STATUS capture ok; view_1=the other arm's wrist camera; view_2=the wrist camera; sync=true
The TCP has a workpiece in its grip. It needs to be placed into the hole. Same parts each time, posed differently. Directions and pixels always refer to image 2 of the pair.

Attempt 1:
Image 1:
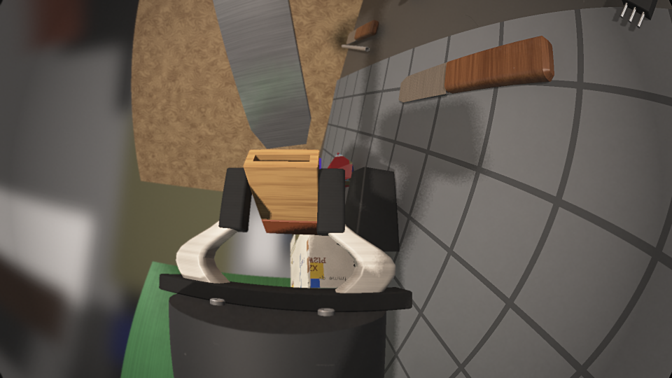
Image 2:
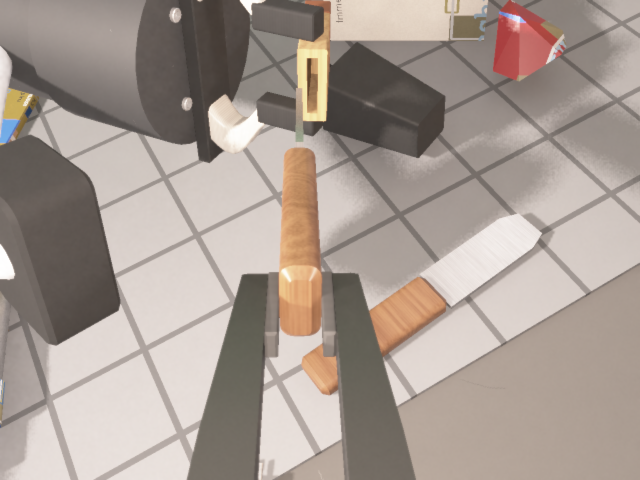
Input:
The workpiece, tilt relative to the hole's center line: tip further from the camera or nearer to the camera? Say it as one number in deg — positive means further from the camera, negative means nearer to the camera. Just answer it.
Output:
9

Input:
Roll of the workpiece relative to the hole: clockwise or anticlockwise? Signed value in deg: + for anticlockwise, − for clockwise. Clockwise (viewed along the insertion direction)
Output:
0
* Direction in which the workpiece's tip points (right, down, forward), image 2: [-0.03, -0.52, 0.85]

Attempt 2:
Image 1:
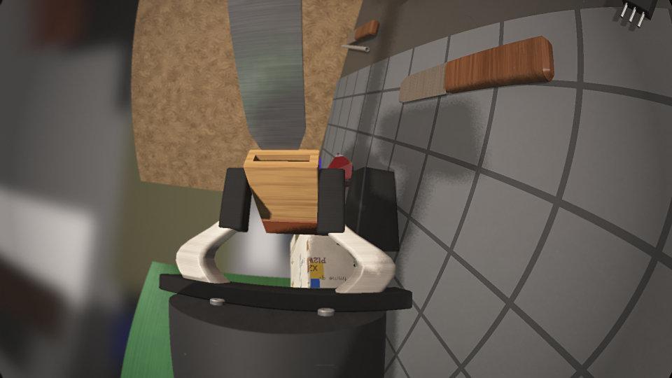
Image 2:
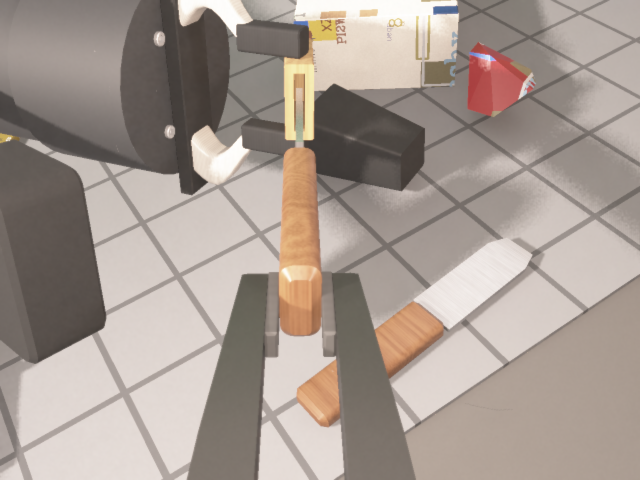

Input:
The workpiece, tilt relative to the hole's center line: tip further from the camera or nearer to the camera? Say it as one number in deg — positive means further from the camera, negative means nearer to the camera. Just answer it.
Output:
0

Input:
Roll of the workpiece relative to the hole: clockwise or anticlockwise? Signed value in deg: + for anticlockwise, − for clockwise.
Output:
0
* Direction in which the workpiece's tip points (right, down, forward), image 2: [-0.03, -0.52, 0.85]

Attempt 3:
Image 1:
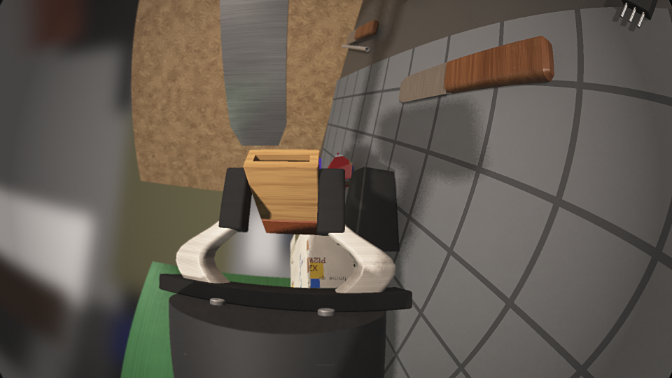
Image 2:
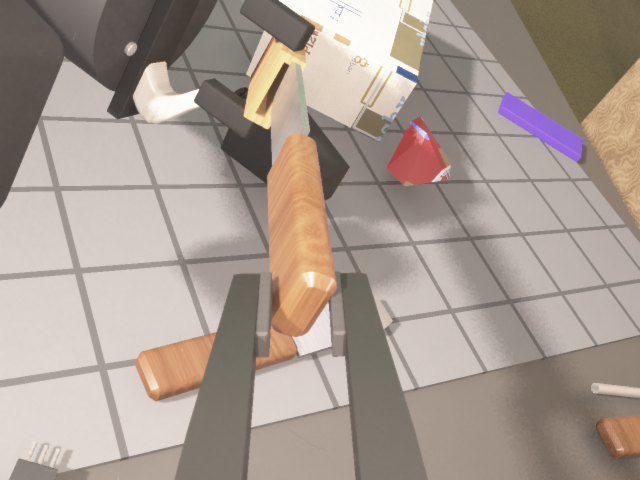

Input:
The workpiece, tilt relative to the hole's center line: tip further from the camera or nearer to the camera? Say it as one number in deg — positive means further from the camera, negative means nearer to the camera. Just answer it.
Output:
-5

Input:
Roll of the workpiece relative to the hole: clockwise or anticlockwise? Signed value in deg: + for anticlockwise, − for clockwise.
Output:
5
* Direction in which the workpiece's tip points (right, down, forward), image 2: [-0.08, -0.60, 0.79]
